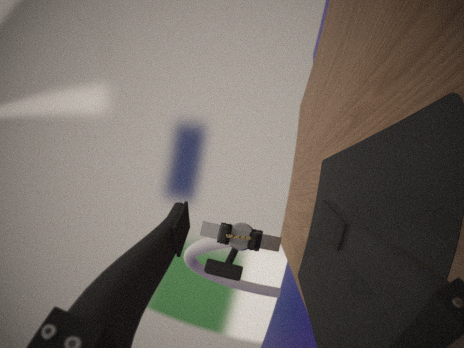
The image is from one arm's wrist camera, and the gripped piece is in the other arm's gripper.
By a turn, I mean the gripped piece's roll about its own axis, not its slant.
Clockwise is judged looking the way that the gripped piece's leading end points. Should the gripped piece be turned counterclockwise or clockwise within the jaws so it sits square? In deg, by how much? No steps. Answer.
Counterclockwise, 6°

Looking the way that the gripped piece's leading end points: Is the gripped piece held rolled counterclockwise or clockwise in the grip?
Clockwise

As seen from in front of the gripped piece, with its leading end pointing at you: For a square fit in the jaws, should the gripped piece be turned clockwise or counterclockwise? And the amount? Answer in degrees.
Clockwise, 6°

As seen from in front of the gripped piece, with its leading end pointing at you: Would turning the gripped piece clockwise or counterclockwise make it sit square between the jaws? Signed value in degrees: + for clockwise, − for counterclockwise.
6
